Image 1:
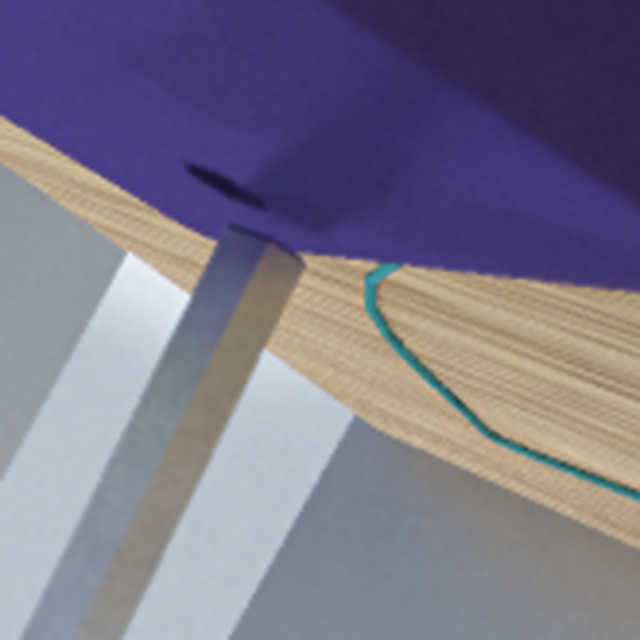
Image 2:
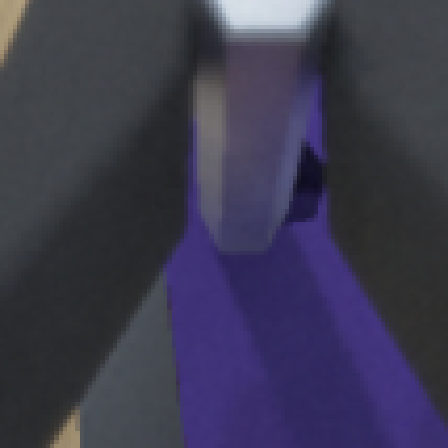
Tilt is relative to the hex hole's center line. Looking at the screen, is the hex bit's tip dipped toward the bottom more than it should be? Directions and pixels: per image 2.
No

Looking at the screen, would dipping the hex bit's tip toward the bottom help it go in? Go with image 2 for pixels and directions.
Yes

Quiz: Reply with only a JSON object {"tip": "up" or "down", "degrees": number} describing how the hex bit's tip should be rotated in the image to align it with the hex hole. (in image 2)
{"tip": "down", "degrees": 6}

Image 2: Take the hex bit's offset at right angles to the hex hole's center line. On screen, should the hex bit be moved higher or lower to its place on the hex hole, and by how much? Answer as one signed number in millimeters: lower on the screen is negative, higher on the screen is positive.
+2.8 mm

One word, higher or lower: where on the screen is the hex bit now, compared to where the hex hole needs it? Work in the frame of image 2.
lower

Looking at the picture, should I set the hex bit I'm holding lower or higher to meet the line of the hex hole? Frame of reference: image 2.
higher

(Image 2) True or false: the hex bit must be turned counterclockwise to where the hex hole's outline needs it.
True

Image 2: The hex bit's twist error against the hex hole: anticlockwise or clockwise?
The twist error is clockwise.

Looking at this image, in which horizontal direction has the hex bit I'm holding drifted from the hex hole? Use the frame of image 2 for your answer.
To the left.

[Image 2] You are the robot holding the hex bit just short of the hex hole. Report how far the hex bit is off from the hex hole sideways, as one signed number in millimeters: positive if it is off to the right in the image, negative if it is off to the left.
-3.5 mm
